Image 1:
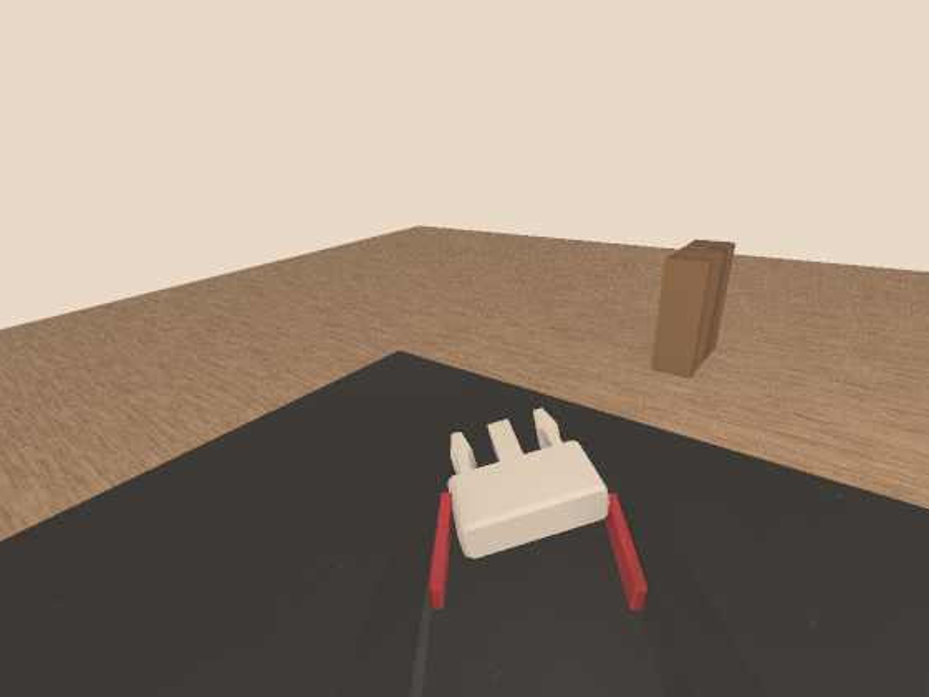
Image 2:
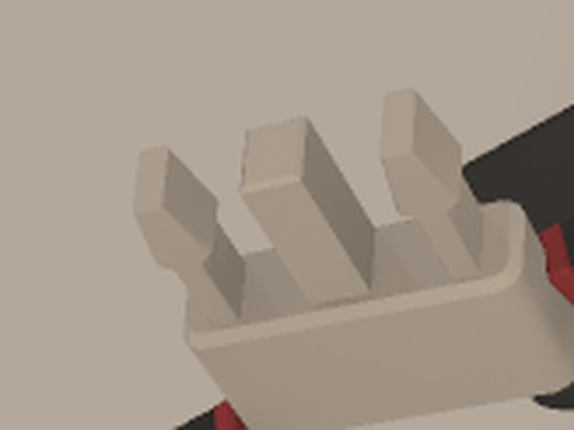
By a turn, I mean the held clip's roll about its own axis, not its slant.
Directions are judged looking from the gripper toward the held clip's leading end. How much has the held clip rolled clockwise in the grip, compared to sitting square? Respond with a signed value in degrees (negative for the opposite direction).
-12
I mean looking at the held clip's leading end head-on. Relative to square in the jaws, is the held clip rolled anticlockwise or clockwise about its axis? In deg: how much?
Clockwise, 12°
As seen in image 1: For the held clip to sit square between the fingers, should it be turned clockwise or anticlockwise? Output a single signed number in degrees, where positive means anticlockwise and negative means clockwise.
-12
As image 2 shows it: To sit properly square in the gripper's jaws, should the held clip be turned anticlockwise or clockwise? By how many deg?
Anticlockwise, 12°
